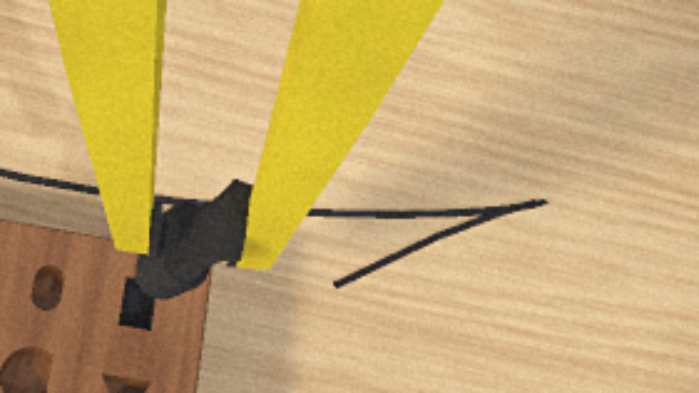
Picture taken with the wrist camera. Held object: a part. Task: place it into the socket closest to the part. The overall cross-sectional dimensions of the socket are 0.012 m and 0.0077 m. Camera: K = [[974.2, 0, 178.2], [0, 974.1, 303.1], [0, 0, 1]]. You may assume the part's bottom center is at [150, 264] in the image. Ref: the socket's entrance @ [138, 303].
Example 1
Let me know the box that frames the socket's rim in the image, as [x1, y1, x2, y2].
[118, 276, 158, 330]
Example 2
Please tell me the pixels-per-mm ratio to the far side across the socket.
4.1
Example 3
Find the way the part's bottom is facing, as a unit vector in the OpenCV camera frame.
[-0.40, 0.16, 0.90]
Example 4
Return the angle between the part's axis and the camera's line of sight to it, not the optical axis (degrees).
25.2°
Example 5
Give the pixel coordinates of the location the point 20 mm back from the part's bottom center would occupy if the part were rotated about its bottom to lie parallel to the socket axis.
[162, 229]
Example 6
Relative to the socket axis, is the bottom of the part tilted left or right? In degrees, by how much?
left, 17.0°
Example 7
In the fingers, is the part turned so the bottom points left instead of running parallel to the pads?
yes
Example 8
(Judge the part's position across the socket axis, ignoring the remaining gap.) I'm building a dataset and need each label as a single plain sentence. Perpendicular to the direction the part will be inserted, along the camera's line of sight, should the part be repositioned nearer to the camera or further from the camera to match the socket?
It should be repositioned nearer to the camera.
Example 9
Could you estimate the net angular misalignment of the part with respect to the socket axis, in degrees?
17.1°
